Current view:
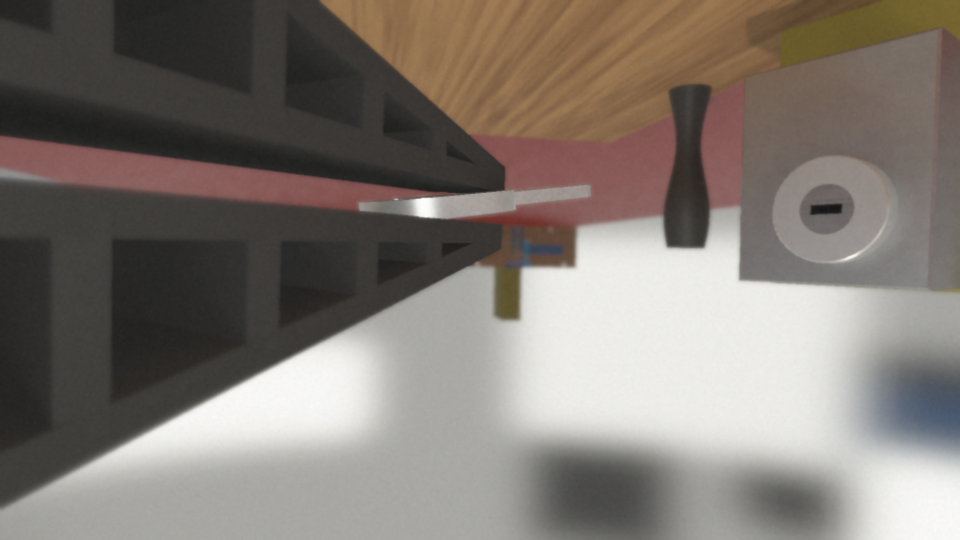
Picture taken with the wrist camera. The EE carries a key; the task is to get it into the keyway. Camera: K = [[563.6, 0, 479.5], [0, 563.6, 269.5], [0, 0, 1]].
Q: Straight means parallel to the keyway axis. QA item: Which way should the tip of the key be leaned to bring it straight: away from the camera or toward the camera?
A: The tip should be leaned 6° away from the camera.

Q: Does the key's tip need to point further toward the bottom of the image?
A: Yes

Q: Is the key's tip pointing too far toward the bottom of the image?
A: No

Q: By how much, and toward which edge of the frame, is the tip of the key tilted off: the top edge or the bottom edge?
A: 10° toward the top edge

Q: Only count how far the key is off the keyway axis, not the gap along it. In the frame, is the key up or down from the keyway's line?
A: It's down from the line in the frame.

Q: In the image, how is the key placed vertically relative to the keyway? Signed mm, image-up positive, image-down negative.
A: -2.8 mm

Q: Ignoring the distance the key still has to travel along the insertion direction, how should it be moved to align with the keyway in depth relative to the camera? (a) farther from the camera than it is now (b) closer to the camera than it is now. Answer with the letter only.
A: b

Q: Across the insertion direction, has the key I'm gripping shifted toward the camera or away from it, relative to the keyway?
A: It has shifted away from the camera.

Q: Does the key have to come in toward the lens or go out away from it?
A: in
